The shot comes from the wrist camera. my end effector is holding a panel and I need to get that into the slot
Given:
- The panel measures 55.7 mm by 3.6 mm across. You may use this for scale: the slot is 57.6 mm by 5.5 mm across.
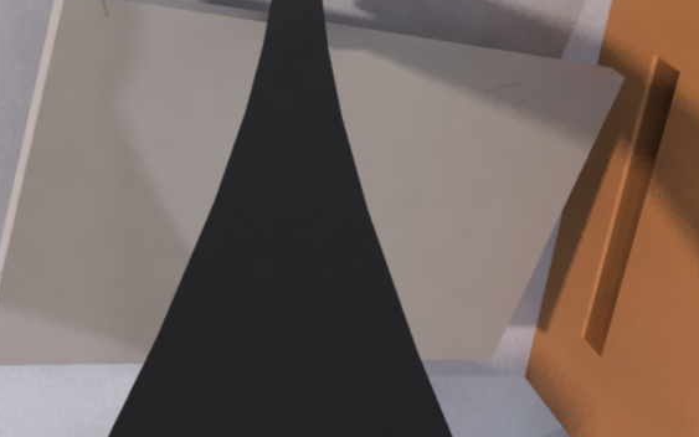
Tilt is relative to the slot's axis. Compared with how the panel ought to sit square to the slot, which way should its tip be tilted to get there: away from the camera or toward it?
Toward it

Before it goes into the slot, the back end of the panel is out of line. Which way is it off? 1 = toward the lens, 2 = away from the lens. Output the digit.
1

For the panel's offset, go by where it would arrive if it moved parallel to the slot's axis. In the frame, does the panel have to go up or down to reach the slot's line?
It has to go down in the frame.

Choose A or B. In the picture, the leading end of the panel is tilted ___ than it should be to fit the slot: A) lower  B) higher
A

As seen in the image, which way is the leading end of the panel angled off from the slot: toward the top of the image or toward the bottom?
bottom

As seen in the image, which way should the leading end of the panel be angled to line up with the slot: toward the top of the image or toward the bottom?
top

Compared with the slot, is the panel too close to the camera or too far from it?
Too far

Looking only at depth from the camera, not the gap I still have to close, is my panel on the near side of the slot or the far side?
It's on the far side.
